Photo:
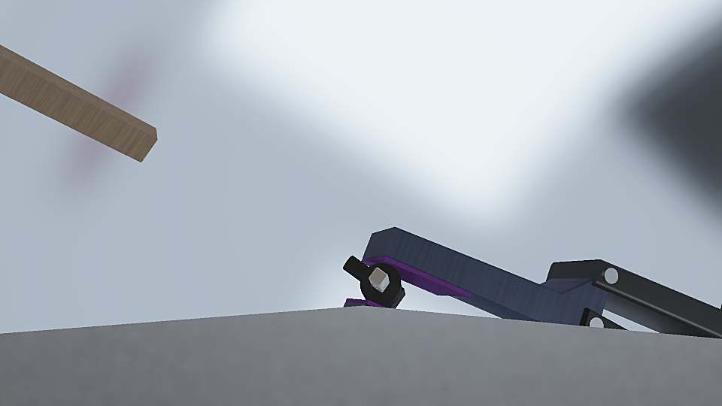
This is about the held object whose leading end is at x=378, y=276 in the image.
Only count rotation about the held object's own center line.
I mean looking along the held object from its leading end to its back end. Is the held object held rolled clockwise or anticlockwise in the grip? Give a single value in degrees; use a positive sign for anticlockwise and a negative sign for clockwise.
-15

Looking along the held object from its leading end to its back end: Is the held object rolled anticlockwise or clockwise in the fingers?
clockwise

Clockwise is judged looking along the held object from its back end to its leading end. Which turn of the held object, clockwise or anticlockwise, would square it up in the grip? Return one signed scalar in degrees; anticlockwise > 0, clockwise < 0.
-15

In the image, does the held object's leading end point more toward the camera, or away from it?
toward
